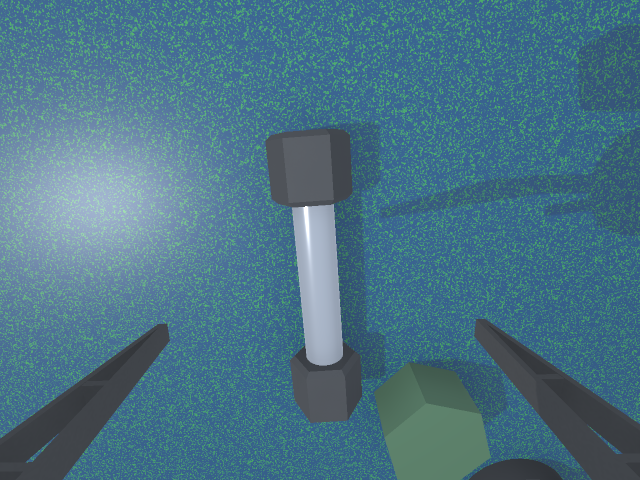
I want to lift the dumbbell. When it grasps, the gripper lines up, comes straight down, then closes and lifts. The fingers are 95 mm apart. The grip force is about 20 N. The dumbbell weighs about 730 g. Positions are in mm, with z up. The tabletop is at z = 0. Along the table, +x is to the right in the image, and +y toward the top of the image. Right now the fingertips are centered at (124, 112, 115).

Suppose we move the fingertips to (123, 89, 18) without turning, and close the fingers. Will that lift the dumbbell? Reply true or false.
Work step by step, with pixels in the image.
Open fingertips: (241, 281) and (395, 279)
Their height above the table: 18 mm
Way in: clear.
The fingers overlap it by 14 mm from their tips.
Width at the pads: 23 mm
Once gripped, the pads press on it head-on.
Weight: about 730 g
Center of mass: (319, 282), 1 mm horizontally from the middle of where it's gripped
The pads can hold that.
Answer: true
